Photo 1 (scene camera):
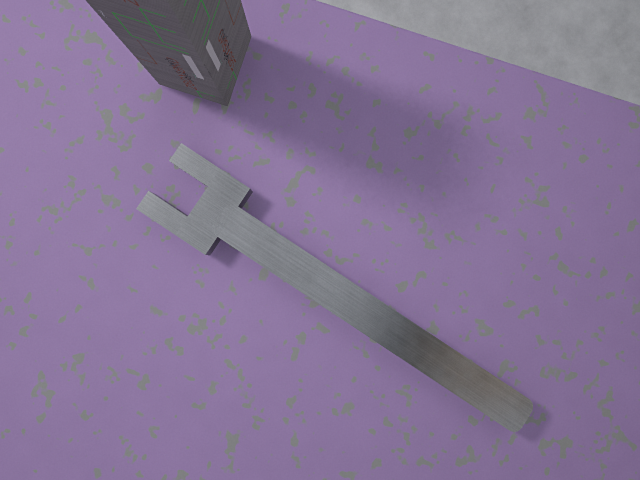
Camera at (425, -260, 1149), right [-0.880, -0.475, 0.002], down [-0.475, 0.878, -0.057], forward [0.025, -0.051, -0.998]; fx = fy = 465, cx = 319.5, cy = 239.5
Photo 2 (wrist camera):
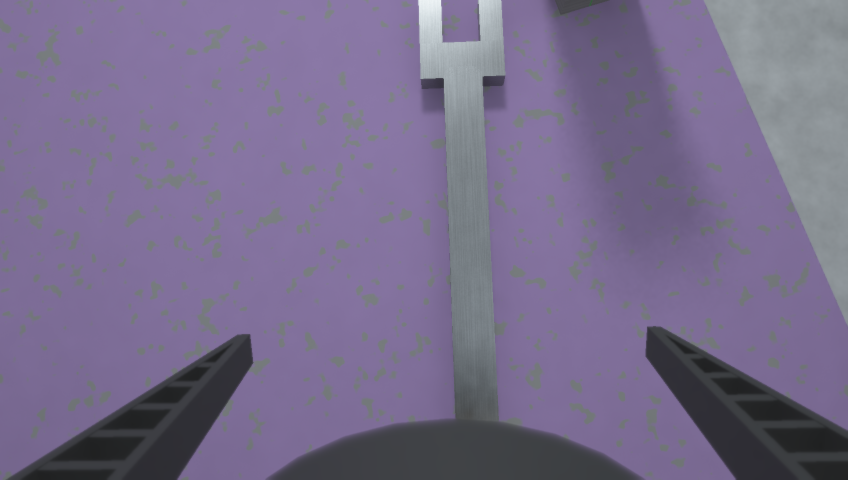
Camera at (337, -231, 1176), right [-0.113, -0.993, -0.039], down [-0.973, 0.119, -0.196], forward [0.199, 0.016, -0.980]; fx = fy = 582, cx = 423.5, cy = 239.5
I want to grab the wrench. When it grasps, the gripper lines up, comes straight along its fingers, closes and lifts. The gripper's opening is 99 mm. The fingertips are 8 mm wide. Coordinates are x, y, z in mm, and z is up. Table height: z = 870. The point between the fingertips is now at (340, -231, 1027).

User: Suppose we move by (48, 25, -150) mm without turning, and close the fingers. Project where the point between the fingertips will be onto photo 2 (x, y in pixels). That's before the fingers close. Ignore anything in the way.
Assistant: (387, 262)

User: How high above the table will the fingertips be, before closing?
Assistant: 7 mm

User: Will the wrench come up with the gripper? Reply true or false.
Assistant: false

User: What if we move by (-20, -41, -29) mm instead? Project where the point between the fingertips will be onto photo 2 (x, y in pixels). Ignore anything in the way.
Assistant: (595, 399)

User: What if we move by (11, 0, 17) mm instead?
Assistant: (440, 292)

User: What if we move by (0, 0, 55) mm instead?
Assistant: (446, 338)

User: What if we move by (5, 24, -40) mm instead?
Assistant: (370, 339)

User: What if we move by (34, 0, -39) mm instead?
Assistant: (434, 243)

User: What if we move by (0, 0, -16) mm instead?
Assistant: (446, 346)

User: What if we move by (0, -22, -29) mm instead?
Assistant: (520, 337)

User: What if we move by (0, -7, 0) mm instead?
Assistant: (474, 341)
